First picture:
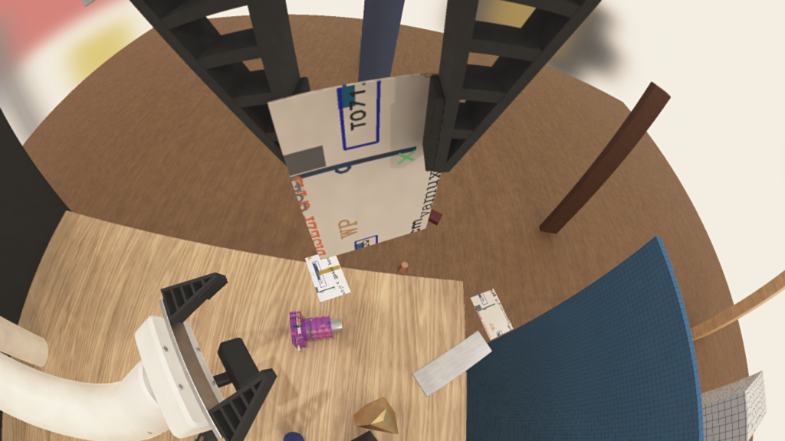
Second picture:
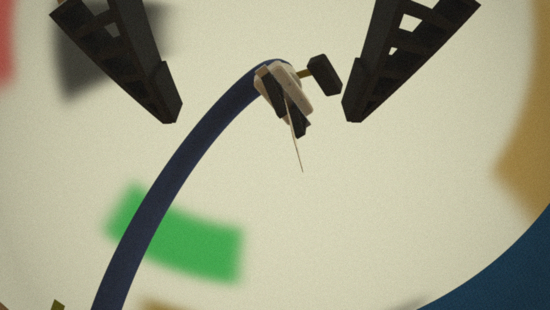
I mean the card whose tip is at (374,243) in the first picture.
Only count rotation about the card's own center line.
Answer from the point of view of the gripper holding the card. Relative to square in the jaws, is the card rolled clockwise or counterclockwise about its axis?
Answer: counterclockwise
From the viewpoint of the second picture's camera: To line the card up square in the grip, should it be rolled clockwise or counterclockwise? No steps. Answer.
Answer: counterclockwise
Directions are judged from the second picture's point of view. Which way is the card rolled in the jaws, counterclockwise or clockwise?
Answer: clockwise
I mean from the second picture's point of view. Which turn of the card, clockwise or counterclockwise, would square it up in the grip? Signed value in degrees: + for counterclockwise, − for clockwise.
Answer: +20
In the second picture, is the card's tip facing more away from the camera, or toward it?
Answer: toward
